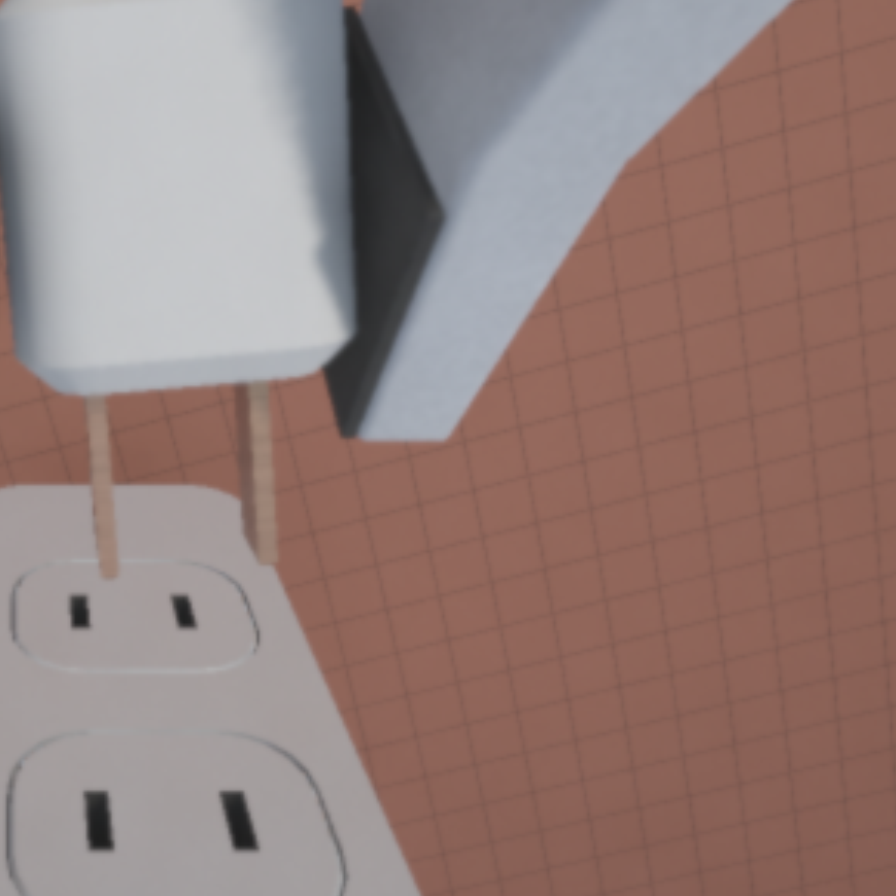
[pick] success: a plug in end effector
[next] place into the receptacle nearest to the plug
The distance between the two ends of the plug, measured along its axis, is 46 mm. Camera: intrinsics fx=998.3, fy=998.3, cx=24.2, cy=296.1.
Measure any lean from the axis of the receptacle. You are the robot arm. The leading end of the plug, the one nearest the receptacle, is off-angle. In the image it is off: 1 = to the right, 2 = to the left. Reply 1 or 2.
1

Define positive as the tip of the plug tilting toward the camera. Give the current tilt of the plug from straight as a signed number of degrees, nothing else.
6

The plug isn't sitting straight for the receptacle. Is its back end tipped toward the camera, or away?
Away
